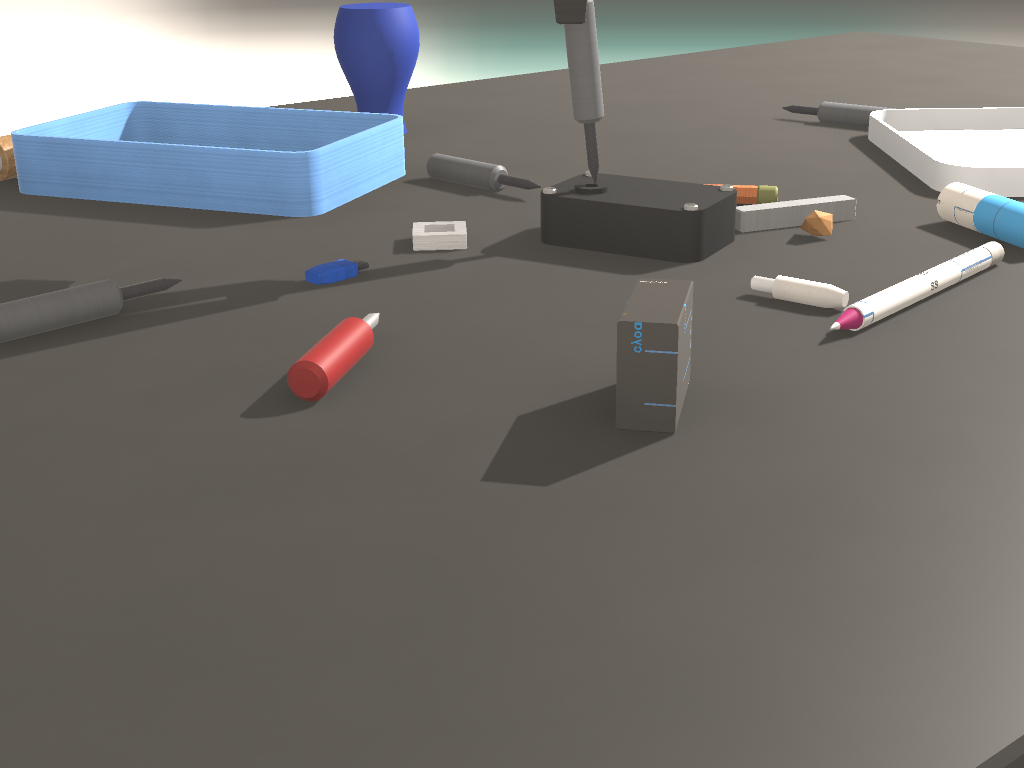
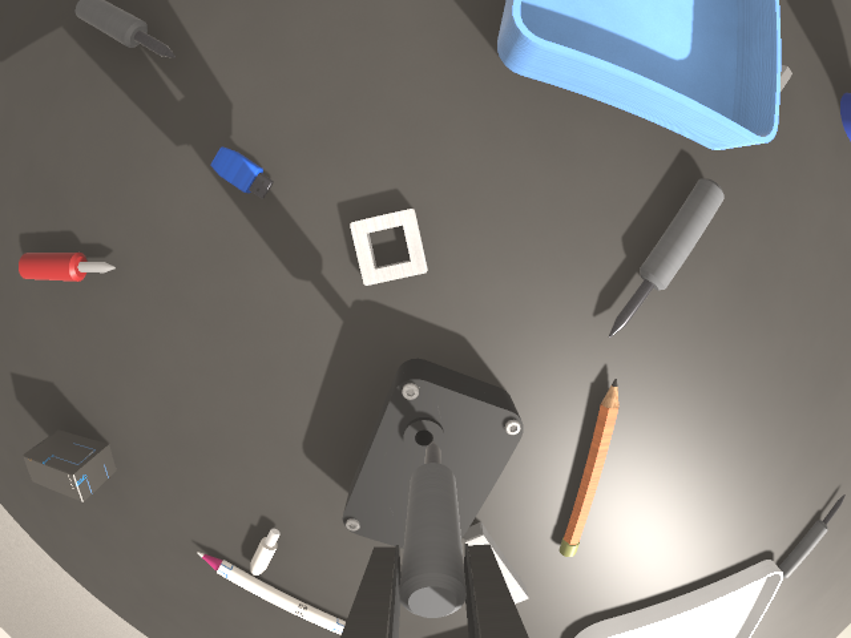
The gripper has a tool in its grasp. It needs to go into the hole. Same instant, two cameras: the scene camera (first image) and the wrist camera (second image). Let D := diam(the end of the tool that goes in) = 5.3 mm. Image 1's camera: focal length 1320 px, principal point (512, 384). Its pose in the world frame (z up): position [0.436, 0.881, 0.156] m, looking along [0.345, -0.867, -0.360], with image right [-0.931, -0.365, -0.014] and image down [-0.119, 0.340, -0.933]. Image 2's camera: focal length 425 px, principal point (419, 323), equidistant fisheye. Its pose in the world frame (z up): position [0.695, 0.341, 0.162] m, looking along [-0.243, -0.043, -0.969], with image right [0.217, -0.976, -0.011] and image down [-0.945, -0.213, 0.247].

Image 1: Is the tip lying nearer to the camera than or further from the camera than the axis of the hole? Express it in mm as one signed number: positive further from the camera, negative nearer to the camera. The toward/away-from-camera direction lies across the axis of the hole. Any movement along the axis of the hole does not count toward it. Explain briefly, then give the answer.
Image 1: tip at (595, 183), hole at (591, 185)
Image 2: tip at (432, 442), hole at (423, 438)
Let g be the gap along the axis, d the offset away from image 1's camera, and s the offset to the right in image 1
s ≈ 1.9 mm
In image 1 it looks 0.9 mm out along the axis: 0.98 g + 0.22 d = 0.9
In image 2 it looks 3.3 mm across the axis (right is positive): 1.0 d + 0.09 s = 3.3
Solving: g = 0.2 mm, d = 3.1 mm
Final answer: 3.1
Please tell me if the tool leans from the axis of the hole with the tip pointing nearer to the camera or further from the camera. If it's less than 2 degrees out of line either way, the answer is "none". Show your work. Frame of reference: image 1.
If it were straight, the tool would be seen about 77° from end-on
It's seen about 77° from end-on
Its tail end leans 77 - 77 = 0°
Final answer: none
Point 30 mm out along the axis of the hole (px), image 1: (591, 118)
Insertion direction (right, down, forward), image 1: [0.01, 0.93, 0.36]
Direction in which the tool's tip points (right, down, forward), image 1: [0.12, 0.93, 0.36]
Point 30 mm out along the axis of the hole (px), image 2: (423, 485)
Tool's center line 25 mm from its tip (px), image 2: (433, 474)
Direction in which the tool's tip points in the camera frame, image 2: [0.03, -0.15, 0.99]
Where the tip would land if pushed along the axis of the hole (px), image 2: (432, 441)
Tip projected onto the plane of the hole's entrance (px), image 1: (595, 184)
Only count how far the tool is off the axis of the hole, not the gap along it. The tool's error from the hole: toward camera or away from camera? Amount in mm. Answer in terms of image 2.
Away from camera, 1.7 mm.
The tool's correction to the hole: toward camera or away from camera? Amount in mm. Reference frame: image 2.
Toward camera, 1.7 mm.
